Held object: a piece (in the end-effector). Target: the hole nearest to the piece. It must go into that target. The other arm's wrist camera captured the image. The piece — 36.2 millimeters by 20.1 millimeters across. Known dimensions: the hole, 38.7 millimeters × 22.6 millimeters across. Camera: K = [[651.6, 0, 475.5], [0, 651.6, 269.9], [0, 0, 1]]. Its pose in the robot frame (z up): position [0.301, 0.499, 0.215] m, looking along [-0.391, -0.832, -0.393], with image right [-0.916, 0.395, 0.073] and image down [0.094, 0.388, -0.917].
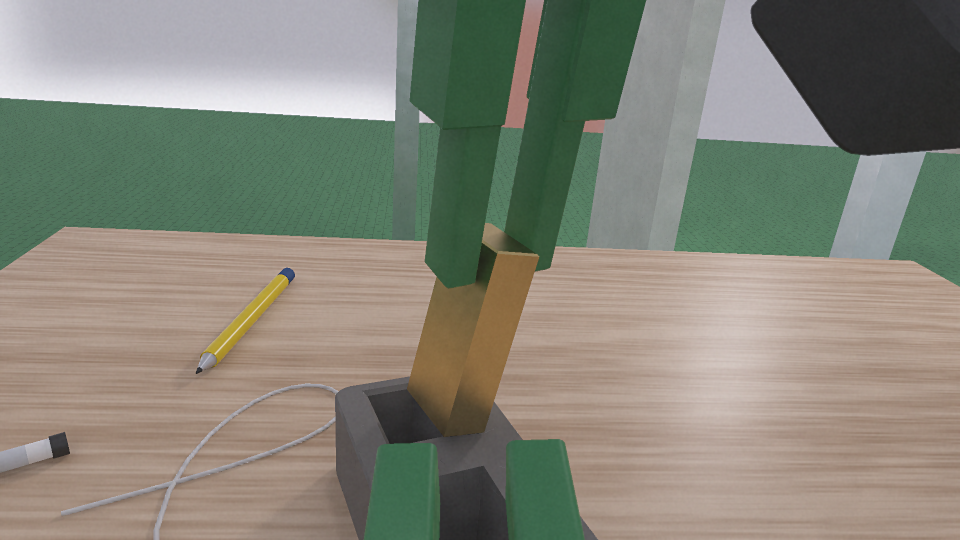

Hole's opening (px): (403, 411)
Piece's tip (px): (443, 411)
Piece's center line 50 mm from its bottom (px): (473, 309)
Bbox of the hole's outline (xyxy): [367, 384, 443, 443]
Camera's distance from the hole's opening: 29.6 cm
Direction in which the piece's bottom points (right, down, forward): [-0.26, 0.92, 0.30]
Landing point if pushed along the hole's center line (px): (443, 416)
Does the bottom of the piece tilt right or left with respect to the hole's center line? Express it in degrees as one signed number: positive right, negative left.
-11
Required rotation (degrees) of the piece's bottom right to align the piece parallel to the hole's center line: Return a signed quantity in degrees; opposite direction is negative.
11
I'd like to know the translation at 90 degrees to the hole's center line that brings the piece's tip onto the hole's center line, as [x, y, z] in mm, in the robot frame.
[15.6, -8.3, 0.0]
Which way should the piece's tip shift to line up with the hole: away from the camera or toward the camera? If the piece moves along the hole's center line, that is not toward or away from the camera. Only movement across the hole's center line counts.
Away
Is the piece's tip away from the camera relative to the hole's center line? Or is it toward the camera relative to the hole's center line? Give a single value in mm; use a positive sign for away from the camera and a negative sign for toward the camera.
-2.2
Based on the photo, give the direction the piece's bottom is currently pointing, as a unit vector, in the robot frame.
[0.21, 0.00, -0.98]
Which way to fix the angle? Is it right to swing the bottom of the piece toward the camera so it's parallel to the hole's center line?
No
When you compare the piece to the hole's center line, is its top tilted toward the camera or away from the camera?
Away
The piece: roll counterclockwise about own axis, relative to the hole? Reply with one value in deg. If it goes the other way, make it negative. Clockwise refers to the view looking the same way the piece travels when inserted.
7
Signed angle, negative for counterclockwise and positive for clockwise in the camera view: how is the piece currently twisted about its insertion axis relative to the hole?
-7°
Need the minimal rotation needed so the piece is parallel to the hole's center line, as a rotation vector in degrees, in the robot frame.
[0, 12, 0]
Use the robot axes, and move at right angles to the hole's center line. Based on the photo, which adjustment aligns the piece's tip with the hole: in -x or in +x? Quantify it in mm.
+x, 15.6 mm
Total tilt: 12°
